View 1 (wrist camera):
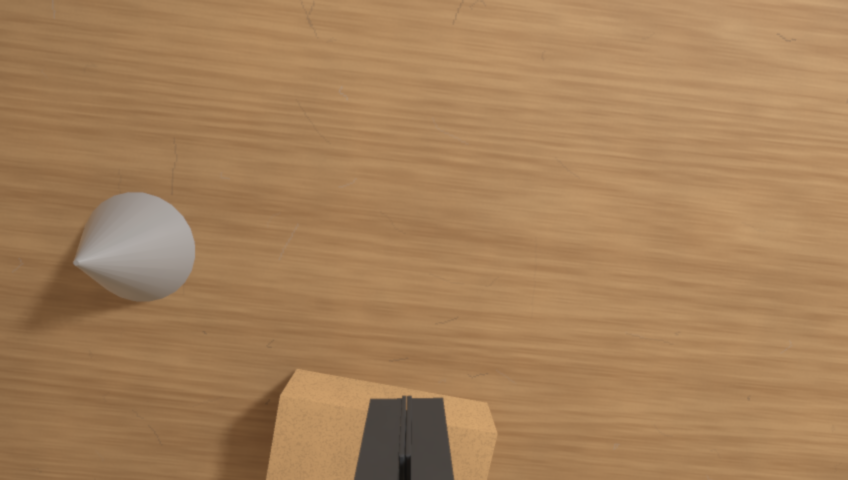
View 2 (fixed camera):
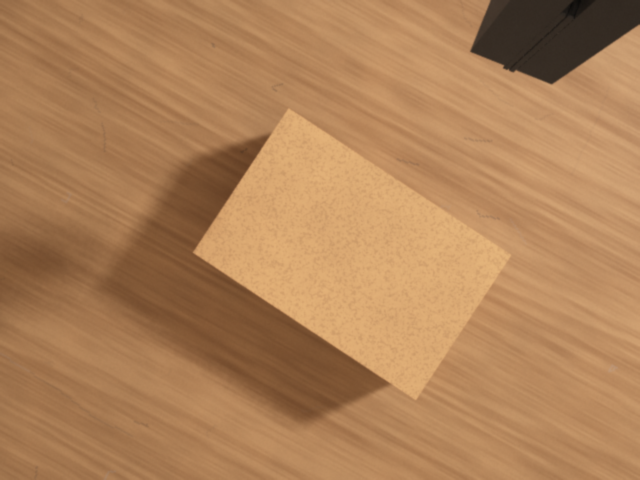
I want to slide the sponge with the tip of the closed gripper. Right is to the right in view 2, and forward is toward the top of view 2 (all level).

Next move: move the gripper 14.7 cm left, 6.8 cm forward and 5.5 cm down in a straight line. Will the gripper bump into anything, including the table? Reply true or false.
false
